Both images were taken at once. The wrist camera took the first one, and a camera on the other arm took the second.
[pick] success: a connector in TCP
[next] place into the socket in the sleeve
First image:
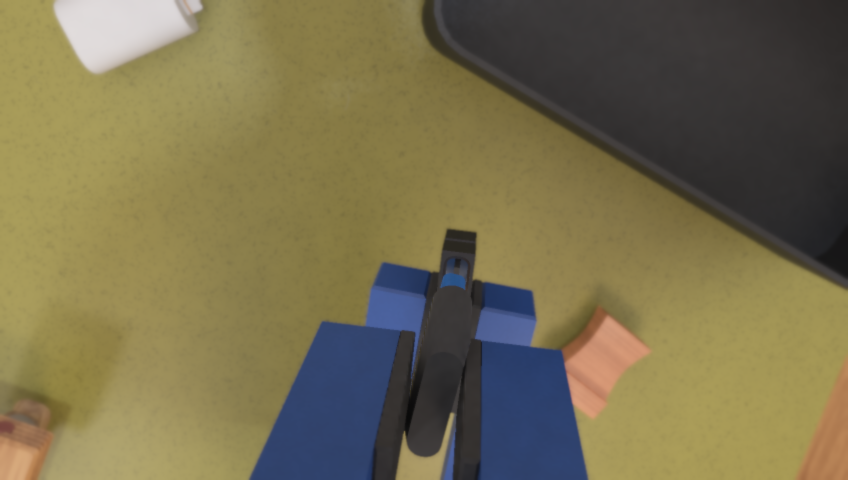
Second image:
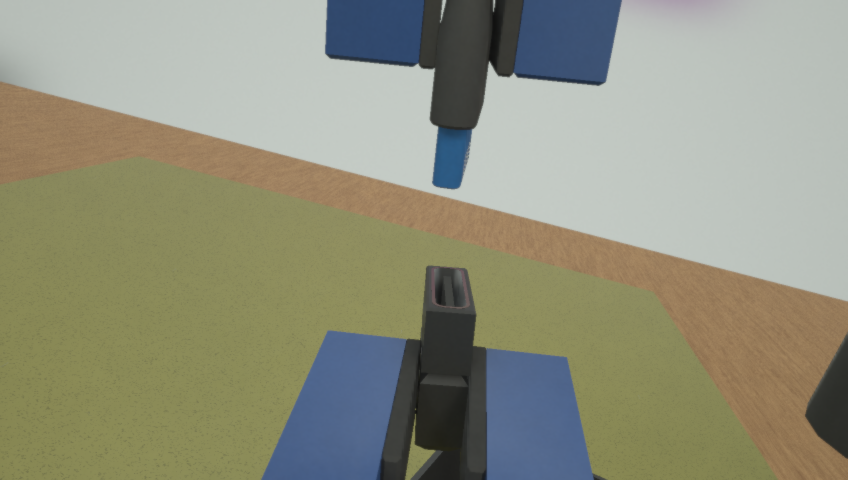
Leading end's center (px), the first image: (443, 320)
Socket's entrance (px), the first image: (452, 303)
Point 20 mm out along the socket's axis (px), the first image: (447, 338)
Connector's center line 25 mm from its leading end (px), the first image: (434, 397)
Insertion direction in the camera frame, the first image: [0.08, -0.23, 0.97]
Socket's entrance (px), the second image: (449, 285)
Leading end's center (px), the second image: (451, 170)
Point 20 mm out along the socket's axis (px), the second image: (460, 163)
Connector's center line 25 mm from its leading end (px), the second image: (470, 5)
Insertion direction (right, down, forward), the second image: [-0.08, 0.97, 0.24]
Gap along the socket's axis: 18.3 mm
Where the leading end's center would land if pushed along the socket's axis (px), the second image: (441, 280)
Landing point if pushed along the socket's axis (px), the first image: (448, 290)
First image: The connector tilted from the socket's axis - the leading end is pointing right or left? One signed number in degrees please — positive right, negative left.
-1
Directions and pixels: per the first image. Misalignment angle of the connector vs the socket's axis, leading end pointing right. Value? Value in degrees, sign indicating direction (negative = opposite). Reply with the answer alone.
-1
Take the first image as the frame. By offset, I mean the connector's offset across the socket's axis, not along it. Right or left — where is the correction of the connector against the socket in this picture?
Right
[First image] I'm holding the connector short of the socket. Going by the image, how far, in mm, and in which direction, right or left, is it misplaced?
1.2 mm, left
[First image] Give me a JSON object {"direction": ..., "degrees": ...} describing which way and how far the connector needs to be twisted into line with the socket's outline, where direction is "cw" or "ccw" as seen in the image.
{"direction": "ccw", "degrees": 7}
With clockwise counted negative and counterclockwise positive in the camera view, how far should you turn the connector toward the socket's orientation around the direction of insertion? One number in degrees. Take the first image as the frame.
+7°
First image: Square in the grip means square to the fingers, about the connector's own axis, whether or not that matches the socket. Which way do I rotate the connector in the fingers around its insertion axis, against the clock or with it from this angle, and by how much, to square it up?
Against the clock, 7°
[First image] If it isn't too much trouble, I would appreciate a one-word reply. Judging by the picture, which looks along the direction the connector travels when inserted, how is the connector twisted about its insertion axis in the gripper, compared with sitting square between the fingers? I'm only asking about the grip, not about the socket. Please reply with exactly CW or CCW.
CW
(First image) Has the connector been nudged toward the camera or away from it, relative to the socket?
Toward it
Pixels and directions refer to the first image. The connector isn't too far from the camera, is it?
No, it isn't.
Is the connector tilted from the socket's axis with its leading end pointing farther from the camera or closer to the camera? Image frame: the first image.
Closer
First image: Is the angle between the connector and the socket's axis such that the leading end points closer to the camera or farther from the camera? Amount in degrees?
Closer, 8 degrees
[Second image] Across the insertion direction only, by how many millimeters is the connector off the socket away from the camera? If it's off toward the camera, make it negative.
+2.8 mm
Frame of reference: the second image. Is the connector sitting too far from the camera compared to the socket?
Yes
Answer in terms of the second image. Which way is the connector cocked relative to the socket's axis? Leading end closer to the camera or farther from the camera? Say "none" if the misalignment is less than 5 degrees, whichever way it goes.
Farther
